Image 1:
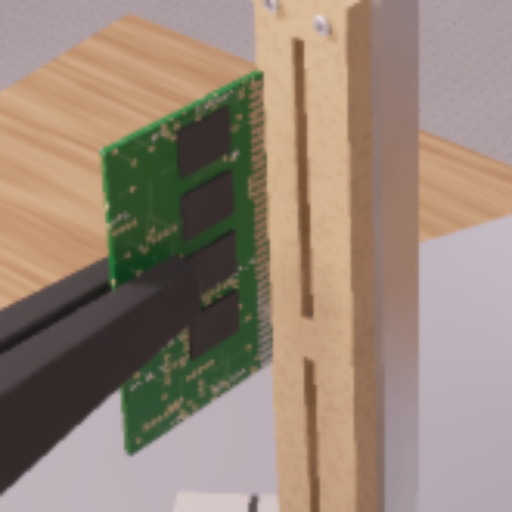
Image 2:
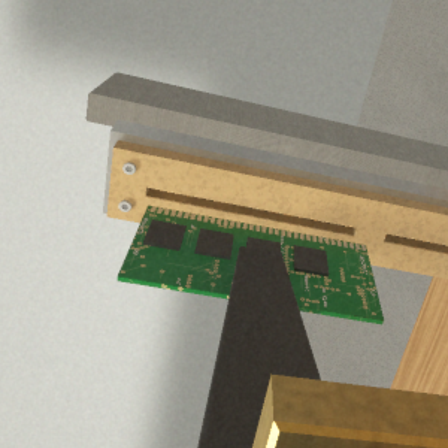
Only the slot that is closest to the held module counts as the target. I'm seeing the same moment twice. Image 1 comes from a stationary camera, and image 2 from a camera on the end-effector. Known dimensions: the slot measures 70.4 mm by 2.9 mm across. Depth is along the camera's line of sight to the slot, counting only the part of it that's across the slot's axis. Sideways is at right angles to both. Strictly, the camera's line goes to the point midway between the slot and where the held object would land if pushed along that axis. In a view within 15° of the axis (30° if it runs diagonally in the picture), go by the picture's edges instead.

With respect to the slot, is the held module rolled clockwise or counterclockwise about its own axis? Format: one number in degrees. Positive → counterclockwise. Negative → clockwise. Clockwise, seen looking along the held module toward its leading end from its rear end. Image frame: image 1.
2
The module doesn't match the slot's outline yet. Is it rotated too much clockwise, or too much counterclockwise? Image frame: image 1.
It's rotated too much counterclockwise.
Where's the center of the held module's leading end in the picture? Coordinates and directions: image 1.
[266, 220]
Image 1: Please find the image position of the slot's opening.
[302, 186]
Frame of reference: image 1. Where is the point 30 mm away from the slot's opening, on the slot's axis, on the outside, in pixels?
[197, 259]
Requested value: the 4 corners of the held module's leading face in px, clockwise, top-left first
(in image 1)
[258, 74], [264, 77], [274, 355], [268, 352]
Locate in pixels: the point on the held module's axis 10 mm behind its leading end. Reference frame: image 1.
[229, 242]
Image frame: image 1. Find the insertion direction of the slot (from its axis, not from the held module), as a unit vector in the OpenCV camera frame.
[0.66, -0.36, 0.65]
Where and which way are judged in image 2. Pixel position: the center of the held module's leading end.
[259, 227]
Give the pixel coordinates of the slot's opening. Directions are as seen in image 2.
[254, 212]
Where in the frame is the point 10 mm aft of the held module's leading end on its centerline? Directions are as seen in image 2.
[258, 243]
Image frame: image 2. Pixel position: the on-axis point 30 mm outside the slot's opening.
[255, 258]
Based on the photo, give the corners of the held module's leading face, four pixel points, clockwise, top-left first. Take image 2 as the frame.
[152, 205], [361, 243], [360, 248], [152, 210]
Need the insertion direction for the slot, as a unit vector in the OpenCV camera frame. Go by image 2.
[-0.07, -0.50, 0.86]
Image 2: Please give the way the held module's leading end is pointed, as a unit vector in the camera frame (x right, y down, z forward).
[-0.02, -0.53, 0.85]
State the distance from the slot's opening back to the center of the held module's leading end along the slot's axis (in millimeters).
11.7
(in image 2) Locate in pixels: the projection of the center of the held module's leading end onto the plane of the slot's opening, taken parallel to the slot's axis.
[258, 211]
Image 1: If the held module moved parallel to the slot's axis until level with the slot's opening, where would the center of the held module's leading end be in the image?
[306, 193]
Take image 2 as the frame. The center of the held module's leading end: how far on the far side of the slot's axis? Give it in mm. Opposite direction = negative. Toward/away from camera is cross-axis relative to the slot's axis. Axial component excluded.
-0.6
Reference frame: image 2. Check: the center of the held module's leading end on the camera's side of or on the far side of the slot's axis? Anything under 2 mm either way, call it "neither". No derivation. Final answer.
neither
